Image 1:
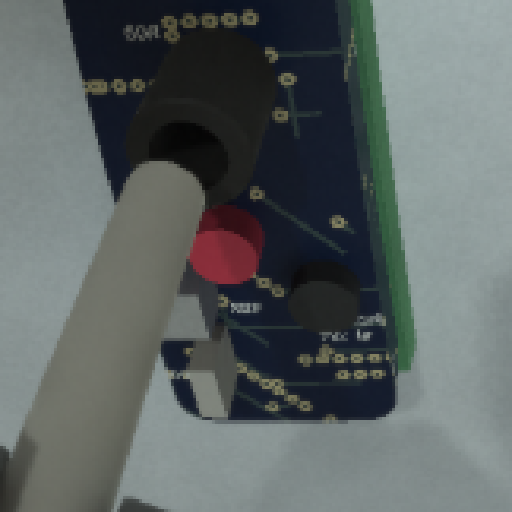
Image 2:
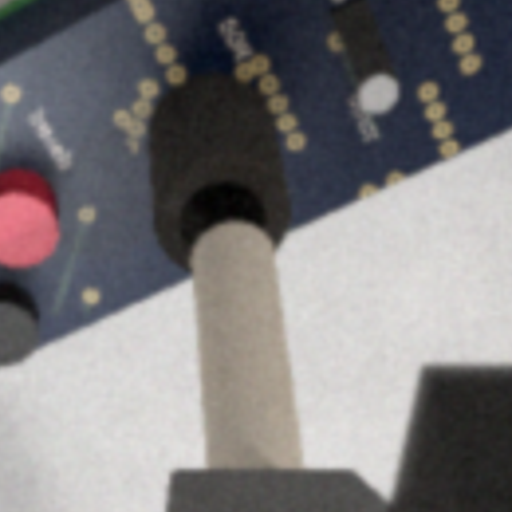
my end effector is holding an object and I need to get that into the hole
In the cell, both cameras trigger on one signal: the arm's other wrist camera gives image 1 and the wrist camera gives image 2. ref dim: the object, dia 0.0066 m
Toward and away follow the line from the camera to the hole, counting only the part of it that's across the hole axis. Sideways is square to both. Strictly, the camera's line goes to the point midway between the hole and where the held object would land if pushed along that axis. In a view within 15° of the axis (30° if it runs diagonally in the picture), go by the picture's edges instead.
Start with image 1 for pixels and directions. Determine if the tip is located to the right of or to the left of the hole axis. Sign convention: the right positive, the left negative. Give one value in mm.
-0.5

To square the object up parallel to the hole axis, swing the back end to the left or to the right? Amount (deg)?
1° left

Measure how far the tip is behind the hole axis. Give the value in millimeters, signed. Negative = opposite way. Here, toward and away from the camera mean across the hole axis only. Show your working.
Image 1: tip at (165, 194), hole at (187, 157)
Image 2: tip at (233, 259), hole at (222, 220)
Let g be the gap along the axis, d the offset away from image 1's camera, and s the offset to the right in image 1
s ≈ -0.5 mm
In image 1 it looks 3.6 mm out along the axis: 0.59 g + 0.81 d = 3.6
In image 2 it looks 0.4 mm across the axis (right is positive): -0.98 d - 0.2 s = 0.4
Solving: g = 6.5 mm, d = -0.3 mm
So: -0.3
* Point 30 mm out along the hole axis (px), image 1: (91, 405)
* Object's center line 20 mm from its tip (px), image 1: (101, 367)
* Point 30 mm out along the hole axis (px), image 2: (255, 461)
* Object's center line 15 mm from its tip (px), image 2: (245, 379)
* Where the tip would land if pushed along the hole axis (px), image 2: (226, 215)
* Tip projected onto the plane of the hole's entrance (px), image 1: (183, 152)
